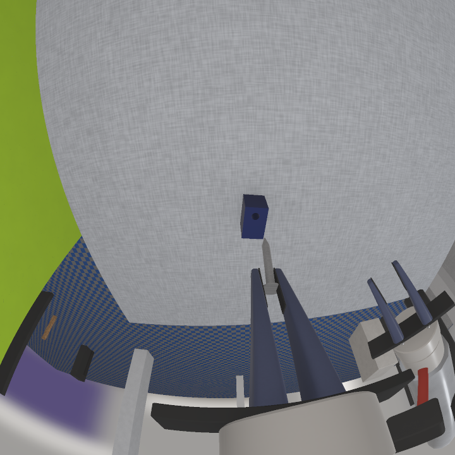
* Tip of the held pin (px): (264, 238)
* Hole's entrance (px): (255, 216)
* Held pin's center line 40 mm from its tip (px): (270, 280)
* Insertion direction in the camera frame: [0.00, -0.55, 0.84]
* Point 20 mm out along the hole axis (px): (258, 228)
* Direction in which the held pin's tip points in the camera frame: [0.03, -0.65, 0.76]
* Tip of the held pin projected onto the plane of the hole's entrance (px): (259, 216)

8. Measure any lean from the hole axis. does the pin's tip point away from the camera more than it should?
no

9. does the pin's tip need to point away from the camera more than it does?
yes

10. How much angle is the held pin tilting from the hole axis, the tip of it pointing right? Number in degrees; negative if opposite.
4

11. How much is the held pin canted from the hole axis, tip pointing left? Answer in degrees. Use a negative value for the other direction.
-4
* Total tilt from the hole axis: 8 deg
